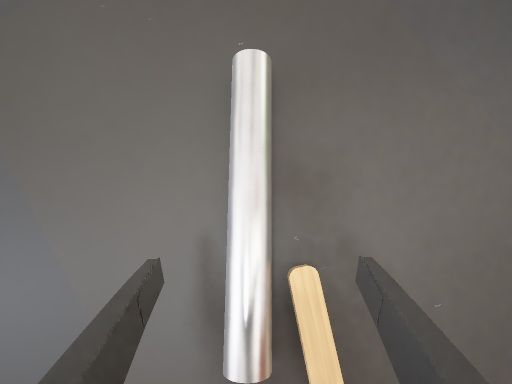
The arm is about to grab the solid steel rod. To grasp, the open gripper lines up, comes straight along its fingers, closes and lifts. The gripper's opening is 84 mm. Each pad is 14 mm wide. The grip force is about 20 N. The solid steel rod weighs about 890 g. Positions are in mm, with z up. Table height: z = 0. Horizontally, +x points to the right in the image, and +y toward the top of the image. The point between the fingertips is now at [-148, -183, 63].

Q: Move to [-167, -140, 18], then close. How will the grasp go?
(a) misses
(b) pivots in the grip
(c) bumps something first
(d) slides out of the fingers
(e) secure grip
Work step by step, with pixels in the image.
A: Open fingertips: [162, 192] and [297, 191]
Their height above the table: 18 mm
Way in: clear.
The fingers overlap it by 16 mm from their tips.
Width at the pads: 26 mm
Once gripped, the pads press on it head-on.
Weight: about 890 g
Center of mass: [249, 200]
The pads can hold that.
Answer: e
